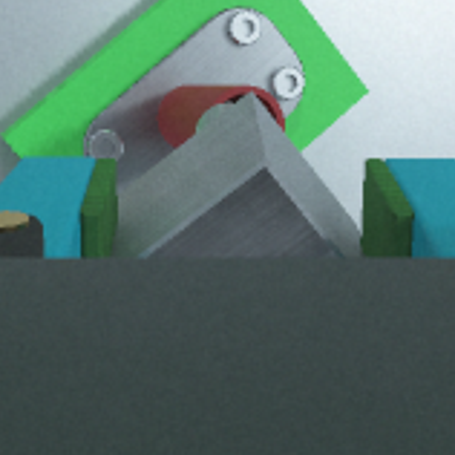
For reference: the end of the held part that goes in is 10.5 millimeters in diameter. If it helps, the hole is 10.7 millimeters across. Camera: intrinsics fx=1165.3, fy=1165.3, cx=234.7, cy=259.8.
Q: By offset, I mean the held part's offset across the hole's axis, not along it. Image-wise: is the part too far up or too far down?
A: Too far down
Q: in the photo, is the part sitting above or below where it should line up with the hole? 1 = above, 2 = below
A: 2
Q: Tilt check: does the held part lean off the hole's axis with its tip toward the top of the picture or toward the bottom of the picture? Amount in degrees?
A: up, 11°
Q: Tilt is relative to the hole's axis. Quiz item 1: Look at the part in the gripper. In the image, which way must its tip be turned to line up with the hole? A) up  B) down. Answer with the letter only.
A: B
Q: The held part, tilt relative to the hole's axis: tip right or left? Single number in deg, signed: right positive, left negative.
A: 13
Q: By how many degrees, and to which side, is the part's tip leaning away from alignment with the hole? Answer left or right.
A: 13 degrees, right
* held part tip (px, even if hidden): (228, 134)
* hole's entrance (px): (246, 126)
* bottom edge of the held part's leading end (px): (228, 161)
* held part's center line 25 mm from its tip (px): (232, 176)
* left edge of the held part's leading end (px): (199, 133)
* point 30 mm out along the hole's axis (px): (302, 134)
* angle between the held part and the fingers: 0°
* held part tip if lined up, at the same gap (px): (250, 126)
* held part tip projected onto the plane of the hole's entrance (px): (224, 133)
